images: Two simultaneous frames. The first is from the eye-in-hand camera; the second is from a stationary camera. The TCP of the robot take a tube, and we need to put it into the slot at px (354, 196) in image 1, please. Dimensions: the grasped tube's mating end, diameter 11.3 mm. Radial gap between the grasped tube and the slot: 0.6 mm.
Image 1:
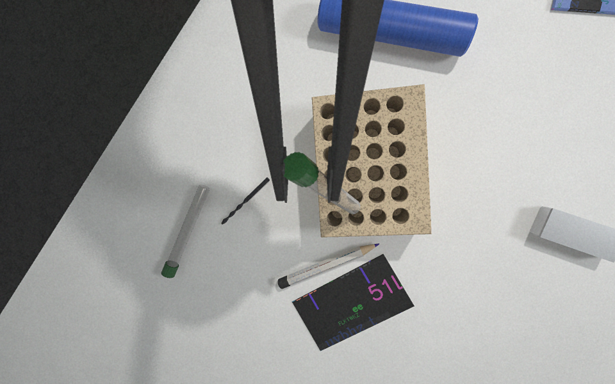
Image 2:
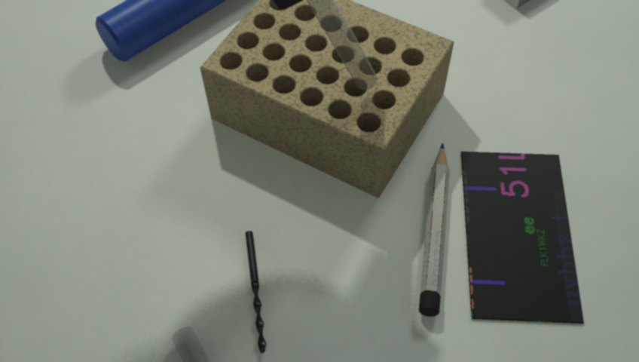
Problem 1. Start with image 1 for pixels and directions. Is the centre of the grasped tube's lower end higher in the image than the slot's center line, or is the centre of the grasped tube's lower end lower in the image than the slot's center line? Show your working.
Tip at x=353, y=206, slot at x=354, y=196
Gap along the axis ≈ 9.6 mm
Pushed straight in, it lands at x=353, y=205
Its miss has a component of 9.1 px toward the bottom of the picture
Scale that way ≈ 1.25 px/mm
Offset = 9.1 / 1.25 = 7.3 mm
Answer: Lower
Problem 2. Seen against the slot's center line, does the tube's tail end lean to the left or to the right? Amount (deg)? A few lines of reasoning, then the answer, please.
Tip at x=353, y=206
50 mm back along its center line: x=332, y=192
If it were straight, that would be at x=351, y=216
The difference has a component of 19.3 px to the left
At about 1.64 px/mm, that's 19.3 / 1.64 = 11.8 mm
Its tail end leans asin(11.8 / 50) = 14° that way, so its tip points to the right
Answer: Left, 14°
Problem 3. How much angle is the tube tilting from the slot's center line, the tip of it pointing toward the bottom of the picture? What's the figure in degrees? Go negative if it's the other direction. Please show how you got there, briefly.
Tip at x=353, y=206
50 mm back along its center line: x=332, y=192
If it were straight, that would be at x=351, y=216
The difference has a component of 23.1 px toward the top of the picture
At about 1.62 px/mm, that's 23.1 / 1.62 = 14.3 mm
Its tail end leans asin(14.3 / 50) = 17° that way, so its tip points toward the bottom of the picture
Answer: 17
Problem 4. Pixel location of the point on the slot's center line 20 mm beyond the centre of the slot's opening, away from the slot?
x=353, y=198
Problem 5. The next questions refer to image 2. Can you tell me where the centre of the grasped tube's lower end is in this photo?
x=367, y=81
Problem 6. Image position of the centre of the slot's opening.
x=355, y=87
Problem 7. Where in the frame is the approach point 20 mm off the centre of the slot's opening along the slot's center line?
x=356, y=62
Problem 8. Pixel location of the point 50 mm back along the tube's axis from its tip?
x=332, y=20
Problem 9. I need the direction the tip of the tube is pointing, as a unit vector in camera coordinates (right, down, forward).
[0.38, 0.47, 0.80]
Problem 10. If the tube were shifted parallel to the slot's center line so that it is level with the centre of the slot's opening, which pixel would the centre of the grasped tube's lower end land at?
x=366, y=93
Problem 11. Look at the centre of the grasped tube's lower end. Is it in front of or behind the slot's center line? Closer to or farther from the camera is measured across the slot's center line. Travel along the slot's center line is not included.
In front
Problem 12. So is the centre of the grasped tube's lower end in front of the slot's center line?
Yes
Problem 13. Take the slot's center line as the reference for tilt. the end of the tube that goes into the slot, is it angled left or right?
right
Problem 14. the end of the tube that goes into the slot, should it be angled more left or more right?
left
